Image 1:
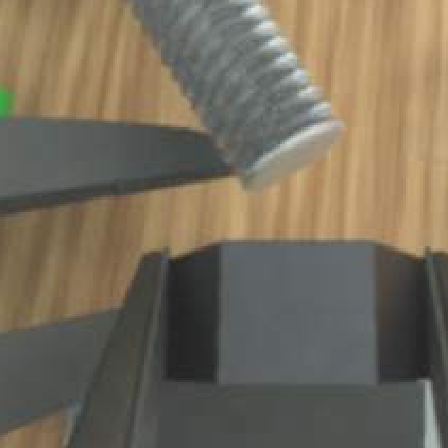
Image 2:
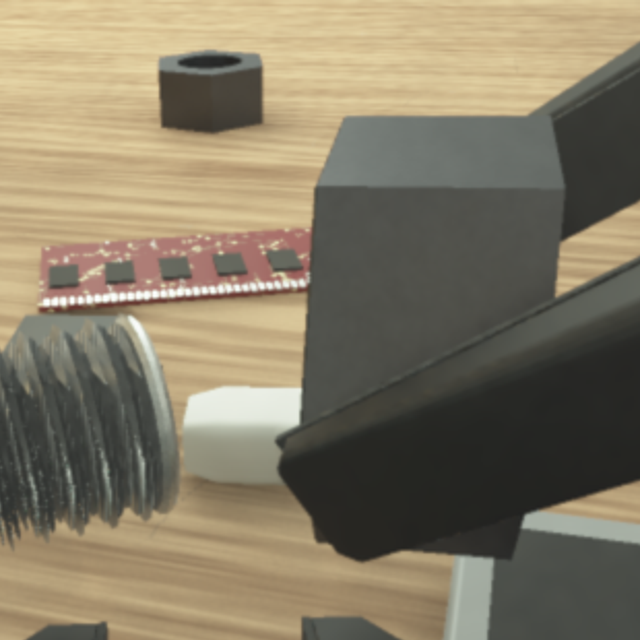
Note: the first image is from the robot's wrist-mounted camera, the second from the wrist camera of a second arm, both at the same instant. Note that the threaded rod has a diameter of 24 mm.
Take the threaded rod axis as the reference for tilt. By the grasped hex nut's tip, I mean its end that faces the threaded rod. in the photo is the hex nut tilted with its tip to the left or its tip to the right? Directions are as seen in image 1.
right
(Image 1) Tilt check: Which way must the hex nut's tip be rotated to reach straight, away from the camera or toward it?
The tip must be rotated 5° toward the camera.
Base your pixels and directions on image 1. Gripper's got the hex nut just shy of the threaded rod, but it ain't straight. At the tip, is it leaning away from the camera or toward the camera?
Away
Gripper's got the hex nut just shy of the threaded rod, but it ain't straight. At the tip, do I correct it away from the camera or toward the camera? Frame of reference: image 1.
Toward
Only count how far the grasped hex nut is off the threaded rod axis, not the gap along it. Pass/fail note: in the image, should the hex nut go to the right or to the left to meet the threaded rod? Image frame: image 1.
To the right
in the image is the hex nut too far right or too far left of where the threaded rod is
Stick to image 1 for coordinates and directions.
too far left
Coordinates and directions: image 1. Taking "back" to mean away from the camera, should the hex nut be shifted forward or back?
back
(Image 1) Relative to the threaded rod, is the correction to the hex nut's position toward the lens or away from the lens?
Away from the lens
